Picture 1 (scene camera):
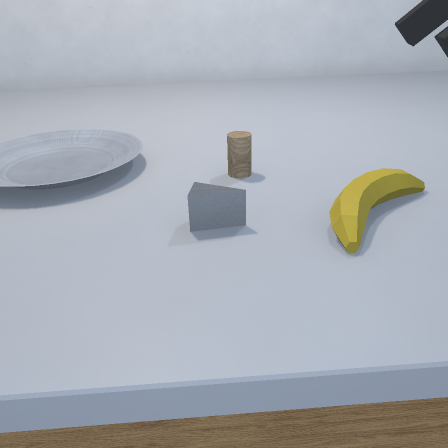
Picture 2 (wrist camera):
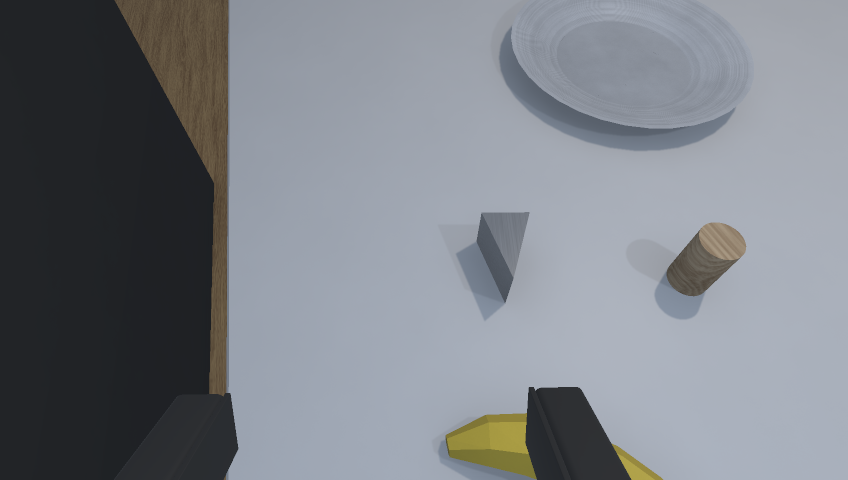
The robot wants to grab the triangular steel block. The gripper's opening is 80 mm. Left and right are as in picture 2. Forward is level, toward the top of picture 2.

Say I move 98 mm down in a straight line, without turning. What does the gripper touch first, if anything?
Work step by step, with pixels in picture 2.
Path of the gripper's tip: (381, 417) to (396, 471)
Height above the table: 163 mm to 65 mm
Nothing is in the way.
Answer: Nothing
